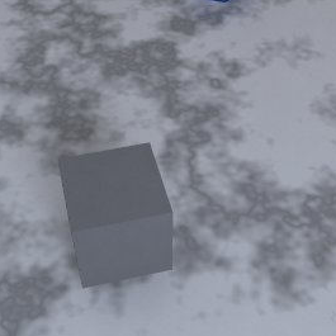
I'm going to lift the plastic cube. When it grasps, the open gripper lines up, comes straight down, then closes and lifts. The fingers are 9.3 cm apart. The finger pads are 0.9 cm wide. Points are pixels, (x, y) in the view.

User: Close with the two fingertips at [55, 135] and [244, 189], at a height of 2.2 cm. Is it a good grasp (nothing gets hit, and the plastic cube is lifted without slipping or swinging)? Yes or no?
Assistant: No
